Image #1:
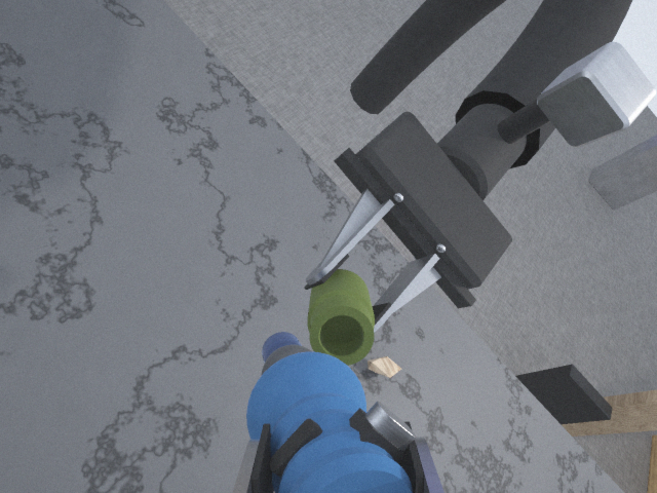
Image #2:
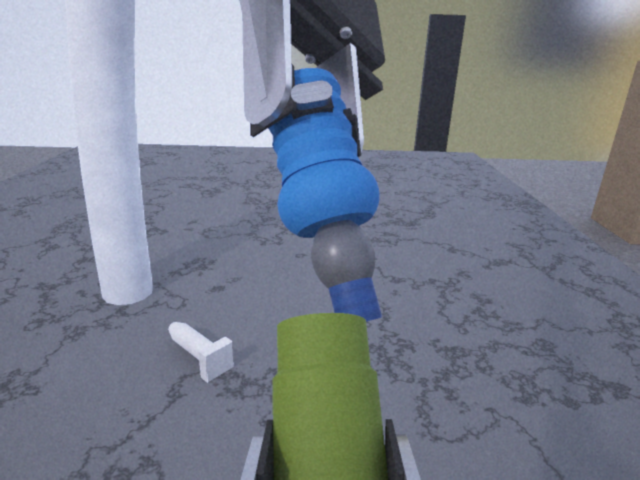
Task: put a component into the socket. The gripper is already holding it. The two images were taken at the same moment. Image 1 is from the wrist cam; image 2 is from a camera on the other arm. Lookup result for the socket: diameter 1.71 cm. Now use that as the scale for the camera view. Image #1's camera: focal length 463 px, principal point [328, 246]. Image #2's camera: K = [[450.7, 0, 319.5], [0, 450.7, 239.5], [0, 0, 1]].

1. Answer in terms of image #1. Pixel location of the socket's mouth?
[341, 336]
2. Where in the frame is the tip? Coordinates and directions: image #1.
[281, 349]
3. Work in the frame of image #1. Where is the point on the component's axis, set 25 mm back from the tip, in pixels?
[294, 381]
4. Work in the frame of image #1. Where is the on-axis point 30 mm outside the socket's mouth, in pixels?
[343, 375]
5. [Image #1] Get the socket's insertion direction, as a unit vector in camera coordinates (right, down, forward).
[0.01, -0.24, 0.97]
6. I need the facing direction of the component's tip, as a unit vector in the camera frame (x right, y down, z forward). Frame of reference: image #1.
[-0.28, -0.22, 0.94]
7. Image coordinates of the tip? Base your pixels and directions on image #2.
[360, 323]
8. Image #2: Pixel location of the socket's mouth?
[321, 324]
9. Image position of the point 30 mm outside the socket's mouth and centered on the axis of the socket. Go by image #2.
[315, 230]
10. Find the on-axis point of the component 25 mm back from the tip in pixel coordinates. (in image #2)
[341, 250]
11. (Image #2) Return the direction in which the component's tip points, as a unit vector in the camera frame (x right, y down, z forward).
[0.24, 0.95, -0.20]
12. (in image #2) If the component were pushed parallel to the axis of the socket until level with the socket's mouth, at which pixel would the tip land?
[361, 337]
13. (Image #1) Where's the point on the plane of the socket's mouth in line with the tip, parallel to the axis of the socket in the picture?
[282, 344]
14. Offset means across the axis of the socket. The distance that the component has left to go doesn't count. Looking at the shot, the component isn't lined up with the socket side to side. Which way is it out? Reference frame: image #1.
Left
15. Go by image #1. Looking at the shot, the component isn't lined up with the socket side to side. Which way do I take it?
Right
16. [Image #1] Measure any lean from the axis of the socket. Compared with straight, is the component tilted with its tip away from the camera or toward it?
It's tilted with its tip away from the camera.
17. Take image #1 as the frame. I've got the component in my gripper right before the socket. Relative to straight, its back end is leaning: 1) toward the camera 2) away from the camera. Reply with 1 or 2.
1
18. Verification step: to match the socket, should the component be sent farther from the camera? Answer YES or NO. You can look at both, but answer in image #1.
NO
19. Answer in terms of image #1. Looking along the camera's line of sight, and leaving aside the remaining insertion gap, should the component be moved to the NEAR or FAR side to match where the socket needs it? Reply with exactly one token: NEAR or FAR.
NEAR
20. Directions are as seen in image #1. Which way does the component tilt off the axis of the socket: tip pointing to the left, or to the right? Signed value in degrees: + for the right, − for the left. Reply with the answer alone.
-16
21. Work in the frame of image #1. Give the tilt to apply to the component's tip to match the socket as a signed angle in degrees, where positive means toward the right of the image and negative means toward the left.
+16°
